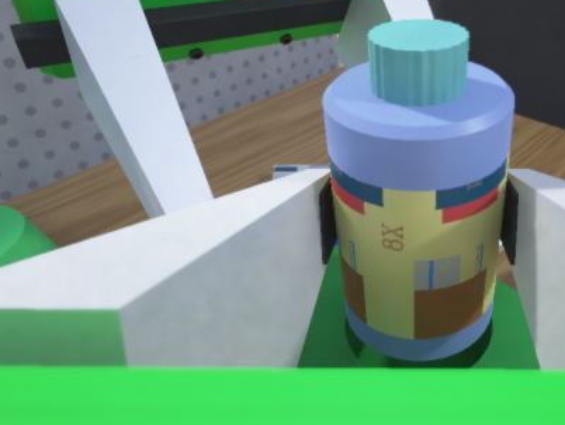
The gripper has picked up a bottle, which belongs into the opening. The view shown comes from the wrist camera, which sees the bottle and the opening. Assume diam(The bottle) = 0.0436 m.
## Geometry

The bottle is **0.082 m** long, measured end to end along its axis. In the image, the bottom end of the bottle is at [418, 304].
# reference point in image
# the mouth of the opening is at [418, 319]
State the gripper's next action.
It's lined up and straight, so push it straight in.
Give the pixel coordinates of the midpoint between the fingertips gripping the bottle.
[418, 198]
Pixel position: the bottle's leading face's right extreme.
[484, 304]
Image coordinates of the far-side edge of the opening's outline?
[418, 269]
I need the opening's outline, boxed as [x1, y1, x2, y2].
[344, 269, 492, 383]
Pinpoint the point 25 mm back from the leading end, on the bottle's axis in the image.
[418, 240]
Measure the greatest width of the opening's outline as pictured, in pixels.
148
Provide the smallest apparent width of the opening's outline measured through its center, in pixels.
114
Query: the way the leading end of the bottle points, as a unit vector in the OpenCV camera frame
[0.01, 0.83, 0.55]
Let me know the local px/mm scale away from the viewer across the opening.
2.5
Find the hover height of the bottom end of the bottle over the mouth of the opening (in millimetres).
7.0
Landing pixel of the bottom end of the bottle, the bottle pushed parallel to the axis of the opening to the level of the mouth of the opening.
[418, 320]
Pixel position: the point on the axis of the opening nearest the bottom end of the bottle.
[418, 303]
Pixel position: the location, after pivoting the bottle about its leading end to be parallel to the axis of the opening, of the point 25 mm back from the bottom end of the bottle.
[418, 240]
